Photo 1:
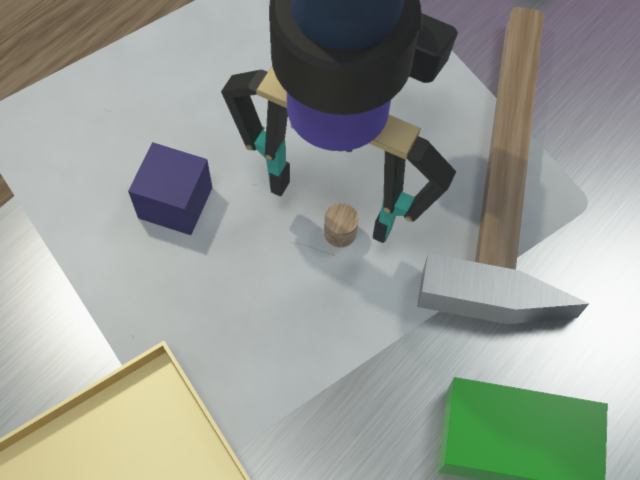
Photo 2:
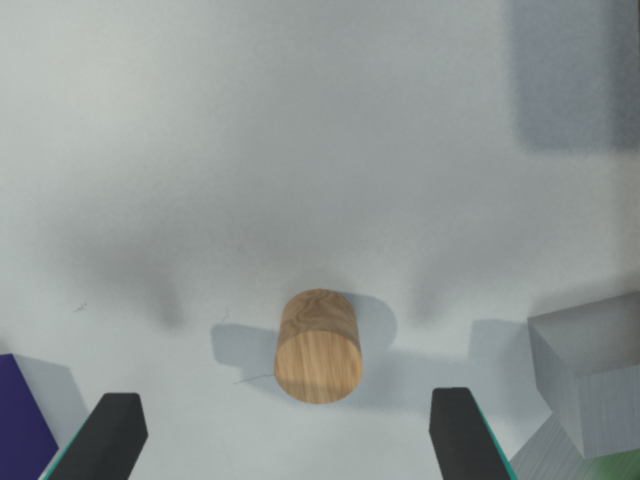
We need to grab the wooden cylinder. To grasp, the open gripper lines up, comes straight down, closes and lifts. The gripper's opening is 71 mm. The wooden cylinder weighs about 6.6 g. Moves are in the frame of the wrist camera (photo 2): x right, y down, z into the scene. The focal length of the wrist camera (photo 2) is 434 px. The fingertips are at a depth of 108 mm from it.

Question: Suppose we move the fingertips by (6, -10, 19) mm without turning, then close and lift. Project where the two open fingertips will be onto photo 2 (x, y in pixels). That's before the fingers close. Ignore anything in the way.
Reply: (190, 355) and (433, 351)

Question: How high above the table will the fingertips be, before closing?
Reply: 15 mm

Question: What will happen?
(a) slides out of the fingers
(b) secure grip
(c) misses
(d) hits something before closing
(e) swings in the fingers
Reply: b

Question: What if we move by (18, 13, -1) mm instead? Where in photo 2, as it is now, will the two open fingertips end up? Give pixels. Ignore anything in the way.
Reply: (217, 467) and (506, 463)
